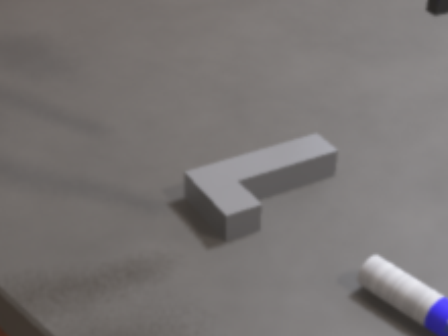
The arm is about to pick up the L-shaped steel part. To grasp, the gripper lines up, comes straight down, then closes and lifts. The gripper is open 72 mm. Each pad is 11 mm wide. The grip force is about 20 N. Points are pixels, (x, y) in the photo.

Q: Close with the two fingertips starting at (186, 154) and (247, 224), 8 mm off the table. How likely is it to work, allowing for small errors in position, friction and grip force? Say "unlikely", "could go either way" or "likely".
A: could go either way
